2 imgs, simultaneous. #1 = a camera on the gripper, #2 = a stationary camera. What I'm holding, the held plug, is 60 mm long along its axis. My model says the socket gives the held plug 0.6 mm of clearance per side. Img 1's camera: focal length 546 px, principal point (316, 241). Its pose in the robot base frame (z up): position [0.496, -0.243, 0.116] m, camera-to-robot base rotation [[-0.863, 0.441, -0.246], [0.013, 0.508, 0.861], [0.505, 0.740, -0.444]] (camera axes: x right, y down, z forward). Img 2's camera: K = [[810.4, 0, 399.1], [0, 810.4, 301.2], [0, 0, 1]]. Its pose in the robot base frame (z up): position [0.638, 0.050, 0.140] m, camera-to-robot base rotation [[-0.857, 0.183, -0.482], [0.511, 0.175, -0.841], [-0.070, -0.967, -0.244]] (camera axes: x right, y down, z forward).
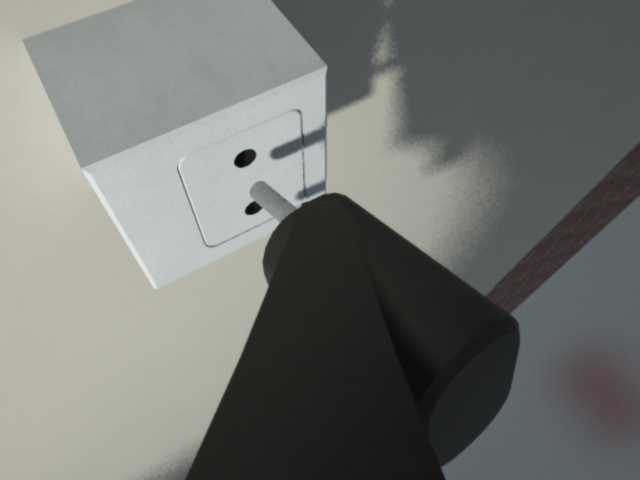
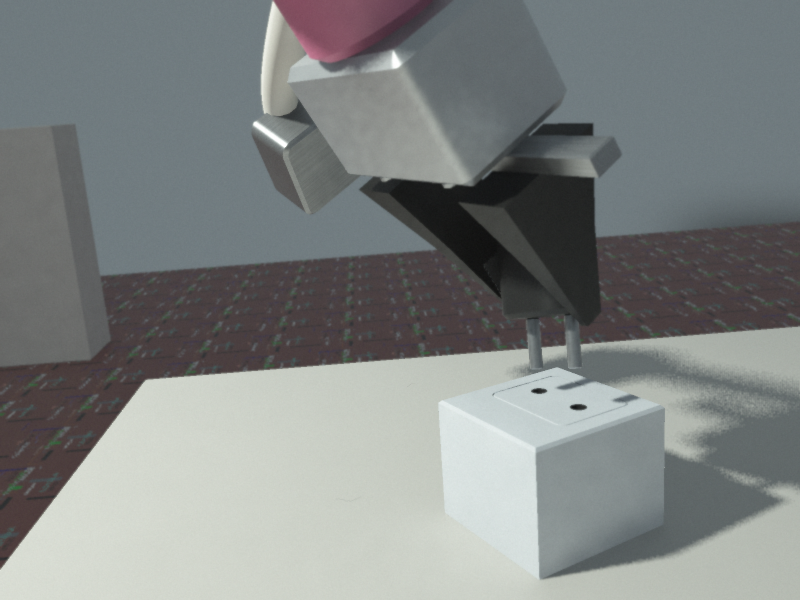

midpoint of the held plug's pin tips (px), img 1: (267, 220)
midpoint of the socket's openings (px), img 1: (250, 184)
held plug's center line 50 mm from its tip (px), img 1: (429, 365)
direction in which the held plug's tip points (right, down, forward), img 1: [-0.60, -0.51, 0.61]
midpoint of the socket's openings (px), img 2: (558, 398)
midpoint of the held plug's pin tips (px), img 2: (555, 368)
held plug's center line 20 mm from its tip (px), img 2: (550, 306)
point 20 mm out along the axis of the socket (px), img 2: (556, 340)
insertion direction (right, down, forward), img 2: [0.07, 0.97, 0.24]
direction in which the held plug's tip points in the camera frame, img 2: [0.08, 1.00, -0.06]
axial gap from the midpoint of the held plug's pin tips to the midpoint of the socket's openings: 0.0106 m
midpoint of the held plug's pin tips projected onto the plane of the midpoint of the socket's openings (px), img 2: (556, 399)
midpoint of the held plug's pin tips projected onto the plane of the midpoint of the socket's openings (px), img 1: (246, 187)
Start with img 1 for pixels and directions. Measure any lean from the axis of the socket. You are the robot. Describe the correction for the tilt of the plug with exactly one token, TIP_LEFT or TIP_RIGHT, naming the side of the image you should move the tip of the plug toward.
TIP_RIGHT
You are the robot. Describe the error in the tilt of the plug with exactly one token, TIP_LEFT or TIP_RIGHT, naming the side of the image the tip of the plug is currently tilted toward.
TIP_LEFT
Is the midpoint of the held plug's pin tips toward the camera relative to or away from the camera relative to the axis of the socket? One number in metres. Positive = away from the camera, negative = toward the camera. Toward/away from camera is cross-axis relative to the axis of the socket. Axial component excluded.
0.0001
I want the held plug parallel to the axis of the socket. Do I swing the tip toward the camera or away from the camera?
toward
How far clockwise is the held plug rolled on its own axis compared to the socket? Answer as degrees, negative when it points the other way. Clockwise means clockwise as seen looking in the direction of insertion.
0
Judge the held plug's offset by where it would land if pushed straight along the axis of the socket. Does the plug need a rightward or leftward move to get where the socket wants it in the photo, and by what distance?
Rightward, 1.2 mm
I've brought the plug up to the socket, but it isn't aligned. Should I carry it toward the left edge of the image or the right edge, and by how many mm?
The right edge, 1.2 mm
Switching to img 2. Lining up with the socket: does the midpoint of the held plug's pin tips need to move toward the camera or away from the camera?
away
